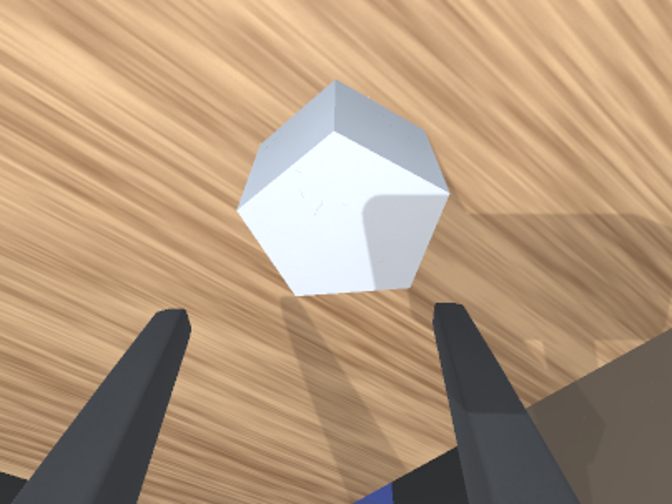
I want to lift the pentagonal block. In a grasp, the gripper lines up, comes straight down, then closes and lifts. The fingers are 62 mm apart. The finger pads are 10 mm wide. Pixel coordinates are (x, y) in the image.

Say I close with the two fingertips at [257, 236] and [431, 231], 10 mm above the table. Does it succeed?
Yes
